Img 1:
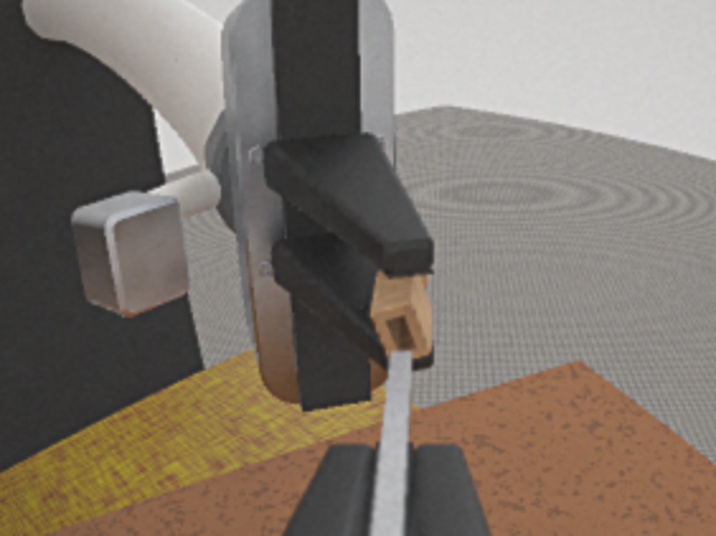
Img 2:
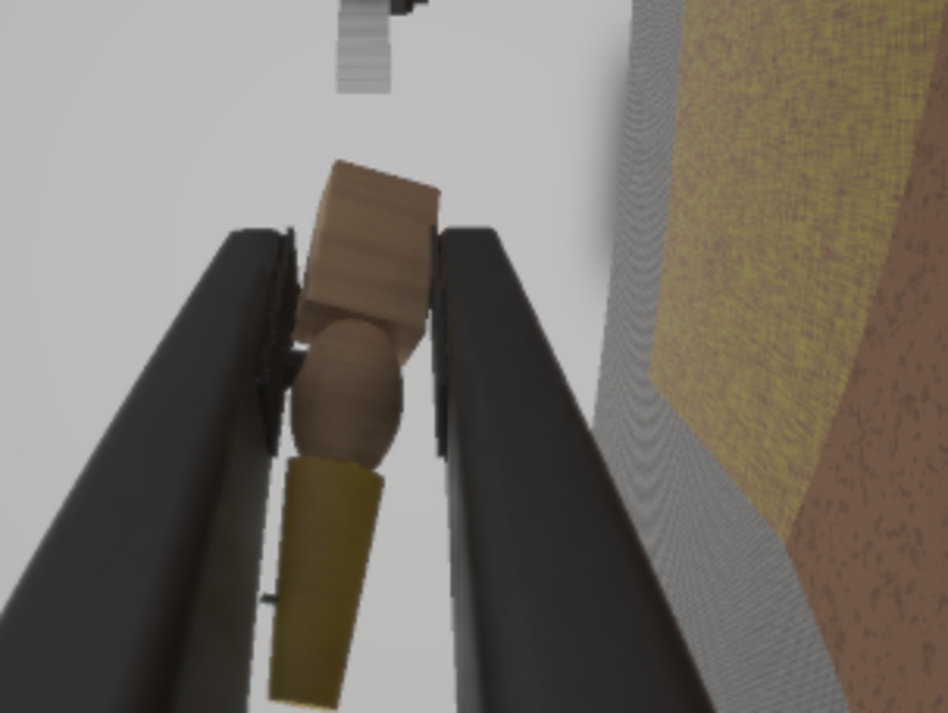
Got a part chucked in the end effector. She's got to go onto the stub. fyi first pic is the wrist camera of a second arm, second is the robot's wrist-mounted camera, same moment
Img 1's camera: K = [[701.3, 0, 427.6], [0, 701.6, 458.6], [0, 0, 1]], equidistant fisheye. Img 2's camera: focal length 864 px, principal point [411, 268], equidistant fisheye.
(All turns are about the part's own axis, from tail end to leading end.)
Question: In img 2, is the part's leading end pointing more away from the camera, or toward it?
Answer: away
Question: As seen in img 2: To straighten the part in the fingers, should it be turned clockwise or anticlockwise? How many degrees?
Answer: 18 degrees anticlockwise
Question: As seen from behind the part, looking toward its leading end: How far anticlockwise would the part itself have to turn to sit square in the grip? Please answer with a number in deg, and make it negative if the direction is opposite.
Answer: 18
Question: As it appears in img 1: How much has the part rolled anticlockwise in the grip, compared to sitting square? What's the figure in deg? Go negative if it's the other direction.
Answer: 18
